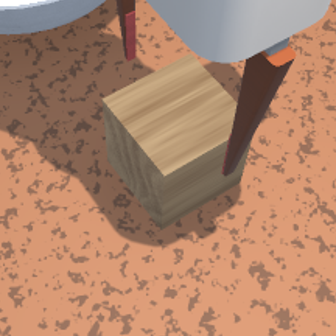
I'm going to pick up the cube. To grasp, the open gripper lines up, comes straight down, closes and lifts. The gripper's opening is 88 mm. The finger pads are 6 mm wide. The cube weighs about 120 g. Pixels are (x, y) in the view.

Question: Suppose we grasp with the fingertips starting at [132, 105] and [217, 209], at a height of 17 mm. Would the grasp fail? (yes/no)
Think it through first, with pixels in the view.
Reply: Way in: clear.
The fingers overlap it by 41 mm from their tips.
Width at the pads: 58 mm
Once gripped, the pads press on it head-on.
Weight: about 120 g
Center of mass: [175, 143], 2 mm horizontally from the middle of where it's gripped
The pads can hold that.
Answer: no
